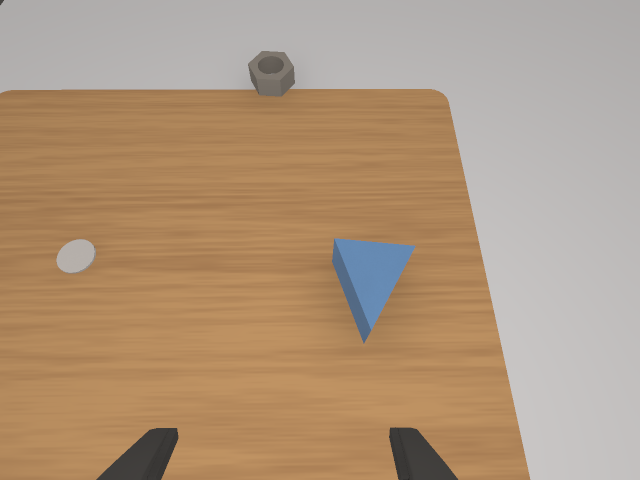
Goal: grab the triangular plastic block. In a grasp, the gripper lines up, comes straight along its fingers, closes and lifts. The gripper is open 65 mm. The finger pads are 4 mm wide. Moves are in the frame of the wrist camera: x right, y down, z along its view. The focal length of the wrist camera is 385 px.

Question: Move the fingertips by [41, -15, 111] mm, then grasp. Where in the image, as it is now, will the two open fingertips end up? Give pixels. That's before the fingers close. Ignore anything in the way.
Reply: [315, 313] and [424, 313]

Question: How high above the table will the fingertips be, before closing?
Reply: 6 mm

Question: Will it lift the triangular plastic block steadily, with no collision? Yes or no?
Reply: Yes

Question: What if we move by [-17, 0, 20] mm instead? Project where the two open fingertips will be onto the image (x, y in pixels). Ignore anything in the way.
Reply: [152, 404] and [332, 403]

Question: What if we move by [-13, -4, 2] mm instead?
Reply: [139, 417] and [346, 416]
